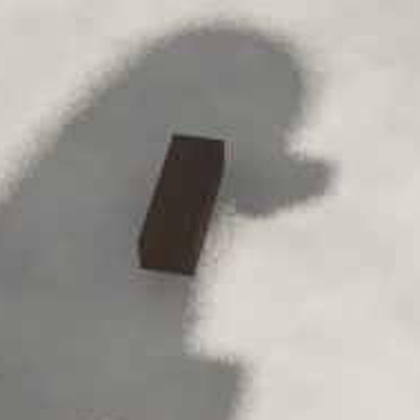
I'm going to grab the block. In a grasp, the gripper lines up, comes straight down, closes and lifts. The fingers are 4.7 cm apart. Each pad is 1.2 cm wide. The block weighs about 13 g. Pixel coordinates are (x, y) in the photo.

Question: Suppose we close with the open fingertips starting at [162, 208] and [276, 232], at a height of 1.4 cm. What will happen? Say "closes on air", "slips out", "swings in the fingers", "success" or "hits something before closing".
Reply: hits something before closing
